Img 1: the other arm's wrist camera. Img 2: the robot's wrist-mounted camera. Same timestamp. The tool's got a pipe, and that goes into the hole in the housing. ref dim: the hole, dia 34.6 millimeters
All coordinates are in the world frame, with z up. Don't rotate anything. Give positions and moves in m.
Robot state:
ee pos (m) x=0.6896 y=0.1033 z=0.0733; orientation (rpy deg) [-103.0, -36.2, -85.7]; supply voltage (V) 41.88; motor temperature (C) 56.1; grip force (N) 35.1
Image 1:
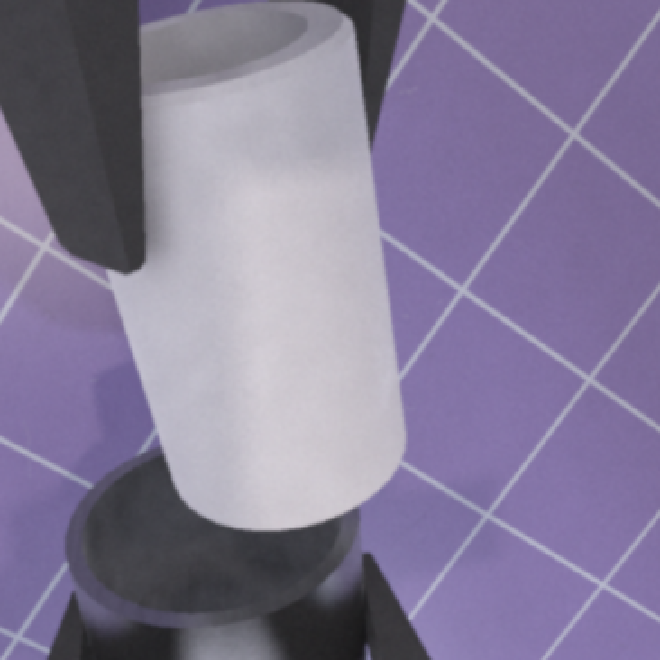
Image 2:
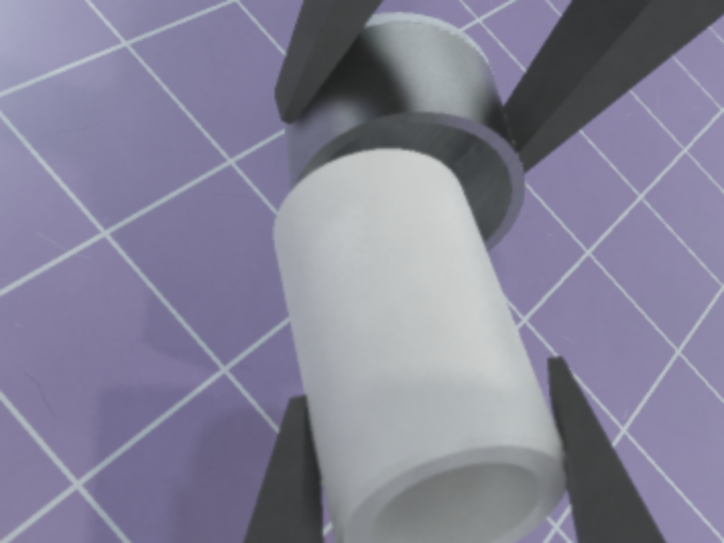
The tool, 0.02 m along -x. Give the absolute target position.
x=0.6696 y=0.1033 z=0.0733
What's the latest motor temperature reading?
56.1 C
